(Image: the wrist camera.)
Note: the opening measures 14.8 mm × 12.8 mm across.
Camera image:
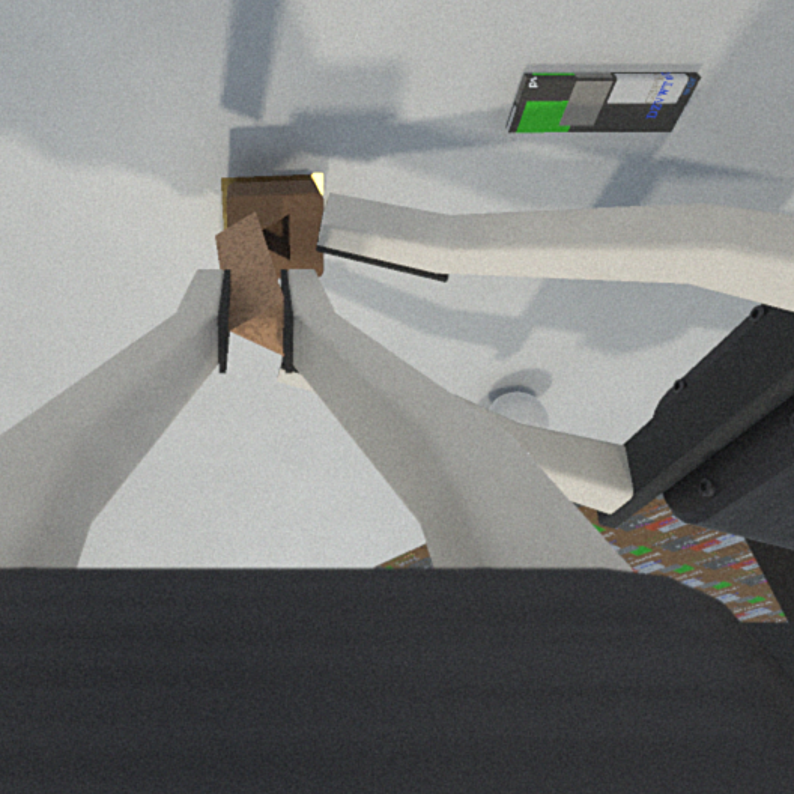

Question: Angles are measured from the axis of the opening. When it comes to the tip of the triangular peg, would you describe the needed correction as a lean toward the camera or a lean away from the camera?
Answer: Away
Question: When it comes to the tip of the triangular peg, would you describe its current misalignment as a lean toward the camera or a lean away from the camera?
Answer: Toward
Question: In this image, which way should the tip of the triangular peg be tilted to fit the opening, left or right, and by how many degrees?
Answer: Right, 4 degrees
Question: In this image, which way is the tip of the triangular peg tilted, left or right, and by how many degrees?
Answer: Left, 4 degrees
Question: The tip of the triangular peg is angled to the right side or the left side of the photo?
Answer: It is angled to the left side.
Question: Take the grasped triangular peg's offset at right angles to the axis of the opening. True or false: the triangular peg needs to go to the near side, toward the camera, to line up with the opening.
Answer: False
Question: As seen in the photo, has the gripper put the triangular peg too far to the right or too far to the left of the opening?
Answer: It has put it too far to the left.
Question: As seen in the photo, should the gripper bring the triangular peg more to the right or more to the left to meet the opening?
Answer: It should bring it more to the right.
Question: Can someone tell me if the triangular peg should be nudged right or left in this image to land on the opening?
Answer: It should be nudged right.
